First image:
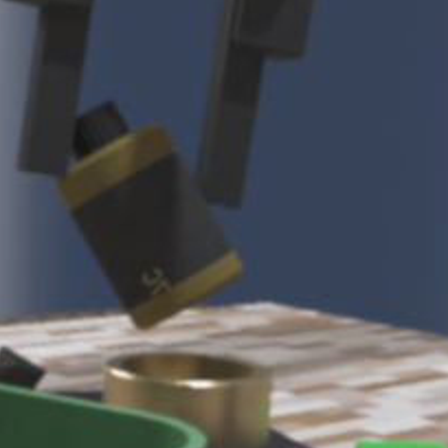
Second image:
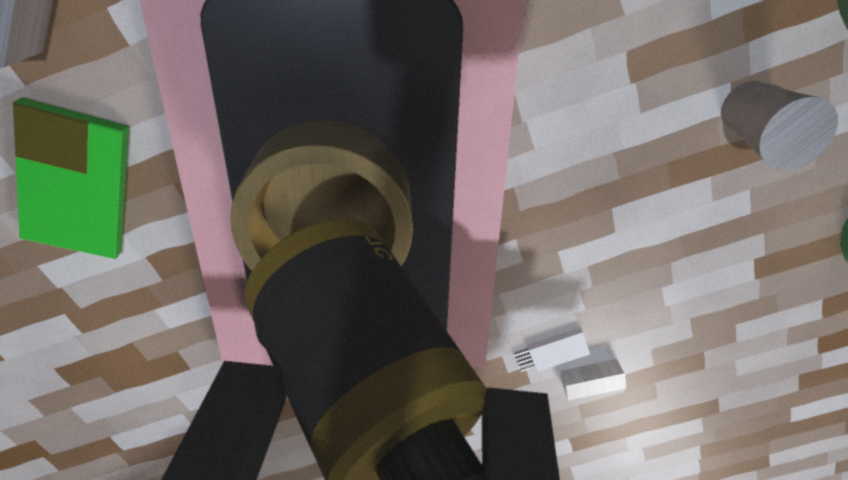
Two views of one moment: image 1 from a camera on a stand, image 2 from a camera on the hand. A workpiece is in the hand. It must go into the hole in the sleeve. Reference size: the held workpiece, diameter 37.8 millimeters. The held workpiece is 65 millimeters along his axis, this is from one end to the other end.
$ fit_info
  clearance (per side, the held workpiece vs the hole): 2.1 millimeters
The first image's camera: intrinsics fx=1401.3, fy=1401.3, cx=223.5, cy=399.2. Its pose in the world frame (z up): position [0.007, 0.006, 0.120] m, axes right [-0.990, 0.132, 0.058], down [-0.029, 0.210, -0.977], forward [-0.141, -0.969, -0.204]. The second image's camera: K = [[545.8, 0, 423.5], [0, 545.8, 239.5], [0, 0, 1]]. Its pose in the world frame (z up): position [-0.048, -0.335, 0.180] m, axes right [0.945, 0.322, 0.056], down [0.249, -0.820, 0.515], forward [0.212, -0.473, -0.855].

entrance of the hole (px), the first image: [188, 366]
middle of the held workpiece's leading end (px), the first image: [191, 303]
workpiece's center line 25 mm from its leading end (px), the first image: [151, 231]
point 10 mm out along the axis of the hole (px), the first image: [190, 335]
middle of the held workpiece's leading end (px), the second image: [314, 270]
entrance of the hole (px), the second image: [322, 231]
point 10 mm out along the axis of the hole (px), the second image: [319, 249]
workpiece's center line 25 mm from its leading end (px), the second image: [357, 344]
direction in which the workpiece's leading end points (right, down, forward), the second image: [-0.51, -0.66, 0.55]
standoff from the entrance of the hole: 19.9 mm
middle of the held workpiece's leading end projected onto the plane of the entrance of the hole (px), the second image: [322, 231]
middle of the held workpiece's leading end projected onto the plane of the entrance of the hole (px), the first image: [188, 366]
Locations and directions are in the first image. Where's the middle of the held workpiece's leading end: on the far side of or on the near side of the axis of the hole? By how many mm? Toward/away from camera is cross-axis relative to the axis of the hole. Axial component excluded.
0.2 mm to the far side
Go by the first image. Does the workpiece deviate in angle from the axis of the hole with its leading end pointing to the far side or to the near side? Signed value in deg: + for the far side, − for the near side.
-4
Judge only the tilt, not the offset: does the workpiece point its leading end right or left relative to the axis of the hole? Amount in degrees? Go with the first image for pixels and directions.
33° right
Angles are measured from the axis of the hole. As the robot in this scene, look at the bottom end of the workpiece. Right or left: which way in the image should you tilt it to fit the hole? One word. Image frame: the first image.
left
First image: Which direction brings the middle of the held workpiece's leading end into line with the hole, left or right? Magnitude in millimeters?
0.1 mm right
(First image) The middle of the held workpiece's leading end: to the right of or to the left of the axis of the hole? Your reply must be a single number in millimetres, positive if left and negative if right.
0.1
